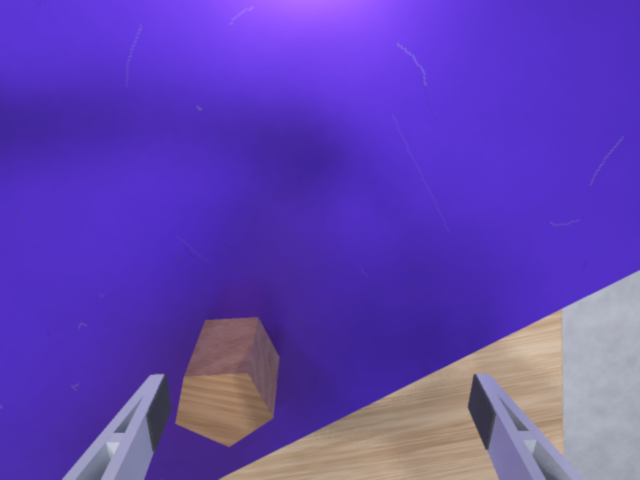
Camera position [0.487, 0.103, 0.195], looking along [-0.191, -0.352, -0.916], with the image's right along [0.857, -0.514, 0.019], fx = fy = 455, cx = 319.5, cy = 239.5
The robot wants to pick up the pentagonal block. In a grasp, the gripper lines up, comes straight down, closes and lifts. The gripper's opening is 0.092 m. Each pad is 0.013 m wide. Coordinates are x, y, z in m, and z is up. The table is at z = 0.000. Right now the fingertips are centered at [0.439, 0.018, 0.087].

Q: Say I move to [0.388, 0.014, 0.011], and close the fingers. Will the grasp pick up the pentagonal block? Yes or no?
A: Yes

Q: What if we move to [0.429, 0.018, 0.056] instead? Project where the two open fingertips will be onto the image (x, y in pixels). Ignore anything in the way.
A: [172, 343] and [420, 343]

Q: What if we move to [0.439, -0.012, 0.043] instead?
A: [245, 364] and [465, 363]

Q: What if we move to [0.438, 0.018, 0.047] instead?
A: [197, 319] and [436, 319]

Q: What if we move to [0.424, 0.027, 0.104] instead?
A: [85, 437] and [428, 435]

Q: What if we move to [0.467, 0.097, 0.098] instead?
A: [25, 120] and [463, 124]

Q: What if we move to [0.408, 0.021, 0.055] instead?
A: [123, 359] and [367, 358]
